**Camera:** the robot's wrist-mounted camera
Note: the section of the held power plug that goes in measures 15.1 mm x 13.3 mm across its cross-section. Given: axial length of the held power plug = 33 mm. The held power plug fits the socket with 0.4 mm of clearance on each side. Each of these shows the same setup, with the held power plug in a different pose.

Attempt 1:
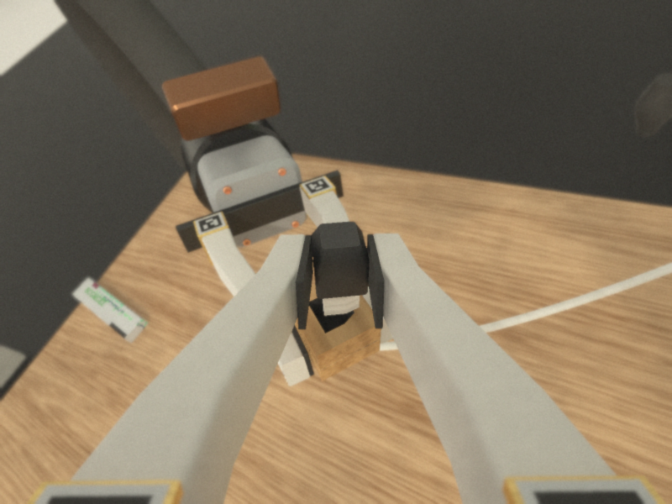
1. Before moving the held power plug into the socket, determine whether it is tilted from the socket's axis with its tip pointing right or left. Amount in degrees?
left, 3°

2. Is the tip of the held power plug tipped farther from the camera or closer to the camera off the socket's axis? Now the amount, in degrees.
closer, 7°
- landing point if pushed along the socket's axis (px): [340, 303]
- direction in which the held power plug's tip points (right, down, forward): [0.01, 0.72, 0.69]

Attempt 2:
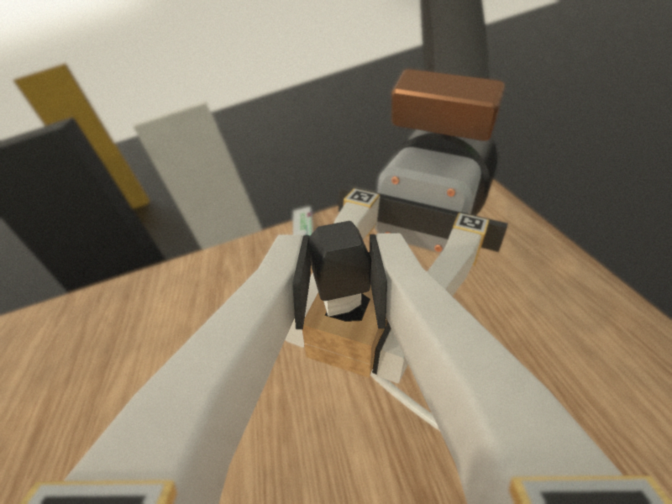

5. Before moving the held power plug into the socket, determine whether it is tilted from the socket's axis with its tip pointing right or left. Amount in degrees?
0°

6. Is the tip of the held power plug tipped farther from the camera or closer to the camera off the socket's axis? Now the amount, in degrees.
0°
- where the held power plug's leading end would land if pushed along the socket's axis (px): [340, 299]
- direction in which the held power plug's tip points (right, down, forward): [0.02, 0.70, 0.71]

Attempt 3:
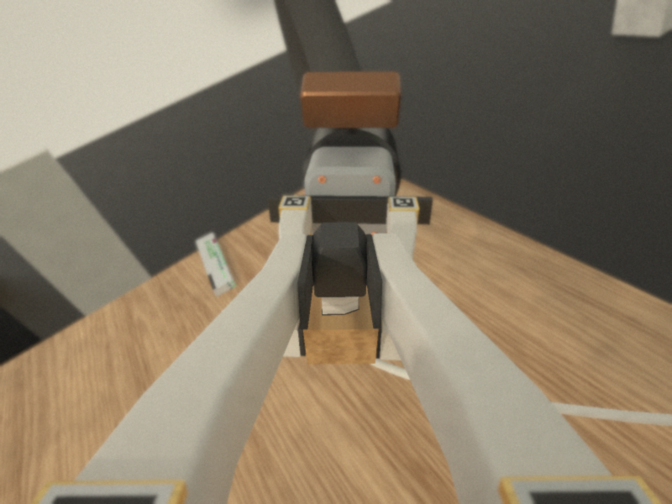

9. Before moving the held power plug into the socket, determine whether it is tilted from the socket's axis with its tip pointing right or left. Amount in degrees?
0°

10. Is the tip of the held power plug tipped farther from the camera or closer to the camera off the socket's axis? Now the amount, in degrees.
0°
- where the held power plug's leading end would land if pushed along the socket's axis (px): [340, 298]
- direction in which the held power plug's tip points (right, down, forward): [0.02, 0.72, 0.70]

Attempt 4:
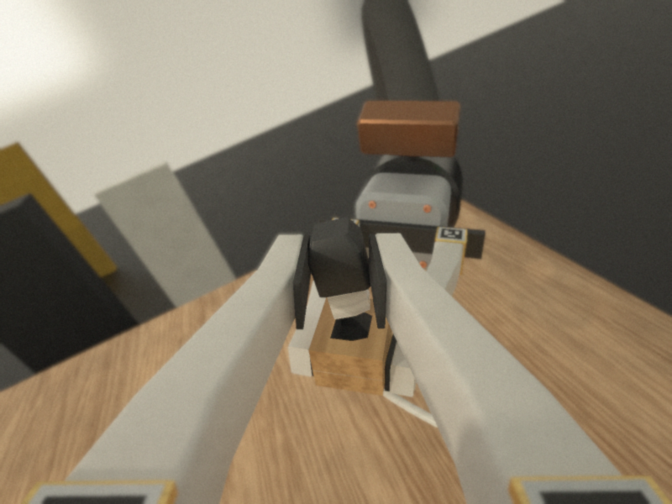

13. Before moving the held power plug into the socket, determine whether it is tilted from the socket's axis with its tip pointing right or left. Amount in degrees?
right, 9°

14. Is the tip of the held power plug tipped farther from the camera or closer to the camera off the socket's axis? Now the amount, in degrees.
closer, 9°
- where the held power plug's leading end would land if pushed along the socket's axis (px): [353, 319]
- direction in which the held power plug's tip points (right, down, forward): [0.25, 0.83, 0.51]

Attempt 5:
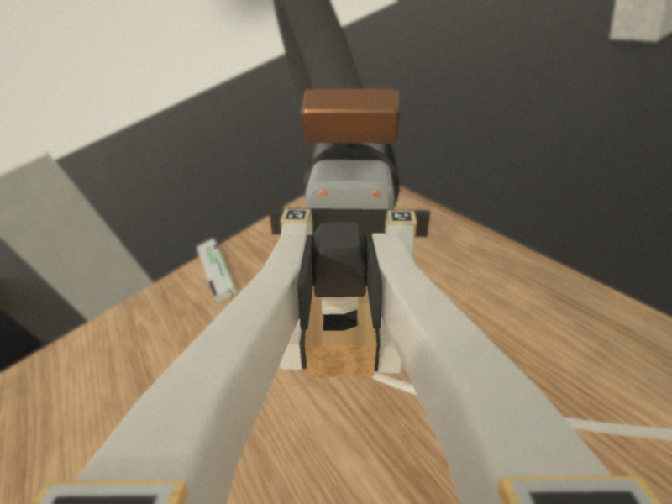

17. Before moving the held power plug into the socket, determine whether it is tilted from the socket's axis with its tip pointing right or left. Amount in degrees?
0°

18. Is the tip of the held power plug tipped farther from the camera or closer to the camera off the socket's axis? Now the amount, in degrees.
0°
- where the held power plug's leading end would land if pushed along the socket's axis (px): [340, 314]
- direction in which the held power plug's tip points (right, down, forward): [0.01, 0.72, 0.69]
